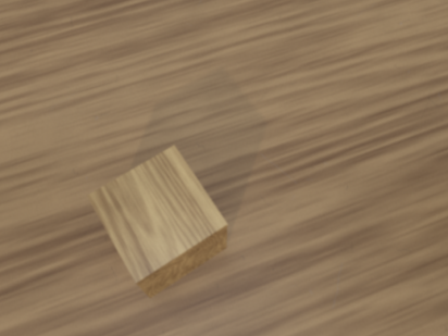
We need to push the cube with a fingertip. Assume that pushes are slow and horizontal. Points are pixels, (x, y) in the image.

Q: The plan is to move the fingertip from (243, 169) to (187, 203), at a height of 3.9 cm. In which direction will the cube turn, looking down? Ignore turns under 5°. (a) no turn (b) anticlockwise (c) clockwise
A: a
